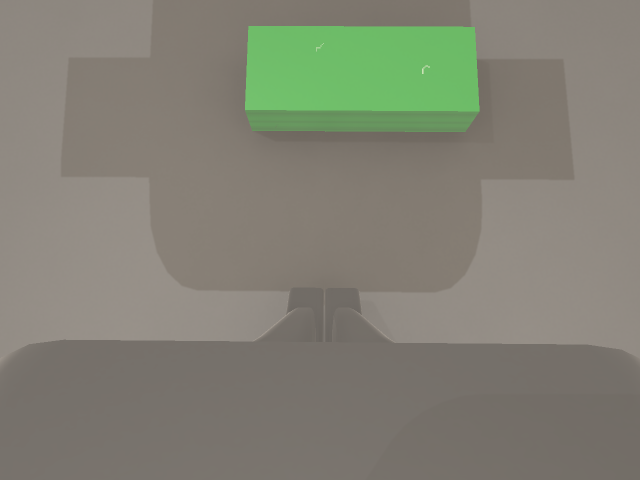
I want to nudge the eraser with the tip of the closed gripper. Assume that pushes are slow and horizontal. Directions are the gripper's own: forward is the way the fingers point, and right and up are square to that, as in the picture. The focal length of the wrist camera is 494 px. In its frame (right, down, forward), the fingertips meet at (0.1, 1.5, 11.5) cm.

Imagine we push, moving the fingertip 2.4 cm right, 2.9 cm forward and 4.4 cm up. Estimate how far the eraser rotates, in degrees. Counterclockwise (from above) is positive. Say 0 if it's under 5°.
22

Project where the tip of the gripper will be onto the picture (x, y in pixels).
(422, 96)

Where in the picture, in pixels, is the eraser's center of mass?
(359, 80)

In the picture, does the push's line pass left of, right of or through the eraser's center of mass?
Right of it
